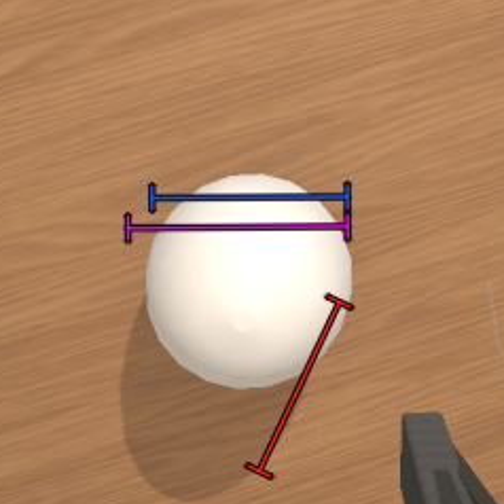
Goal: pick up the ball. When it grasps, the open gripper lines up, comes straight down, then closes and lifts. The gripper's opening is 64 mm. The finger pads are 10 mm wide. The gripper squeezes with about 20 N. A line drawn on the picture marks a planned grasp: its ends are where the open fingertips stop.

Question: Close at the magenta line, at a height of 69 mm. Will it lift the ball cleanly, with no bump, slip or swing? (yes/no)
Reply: no
